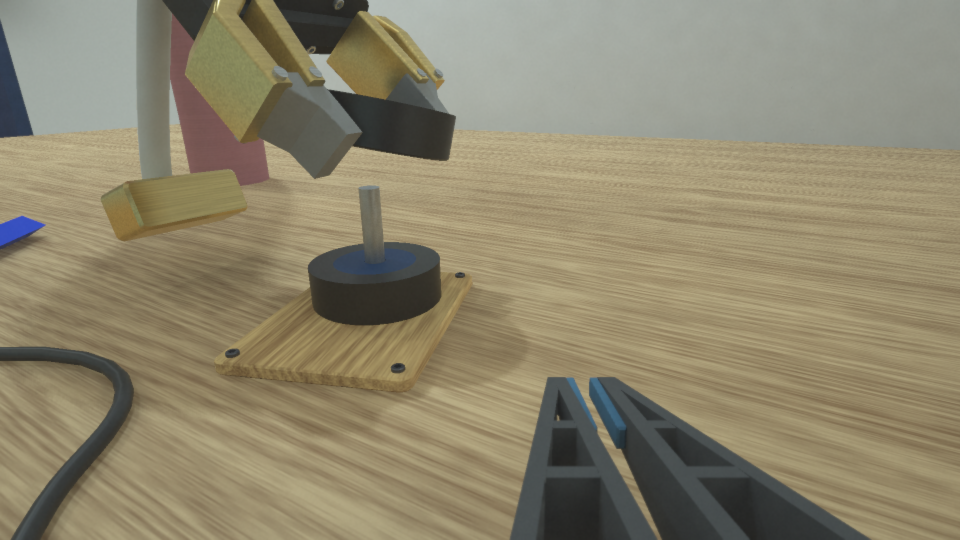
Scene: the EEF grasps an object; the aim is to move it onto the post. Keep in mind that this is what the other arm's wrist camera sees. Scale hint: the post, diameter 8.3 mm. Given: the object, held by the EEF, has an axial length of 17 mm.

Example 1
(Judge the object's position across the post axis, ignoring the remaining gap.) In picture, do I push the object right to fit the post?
No
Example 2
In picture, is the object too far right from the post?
Yes
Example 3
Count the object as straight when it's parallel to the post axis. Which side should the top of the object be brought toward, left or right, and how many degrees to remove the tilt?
Left, 12°
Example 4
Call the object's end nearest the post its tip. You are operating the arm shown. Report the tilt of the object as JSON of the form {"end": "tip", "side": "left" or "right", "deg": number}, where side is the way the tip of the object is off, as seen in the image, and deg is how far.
{"end": "tip", "side": "left", "deg": 12}
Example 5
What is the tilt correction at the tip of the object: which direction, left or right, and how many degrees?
Right, 12°
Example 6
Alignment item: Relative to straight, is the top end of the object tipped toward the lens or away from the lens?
The top end is tipped 4° away from the lens.
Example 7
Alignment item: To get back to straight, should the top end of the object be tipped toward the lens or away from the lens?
The top end should be tipped 4° toward the lens.
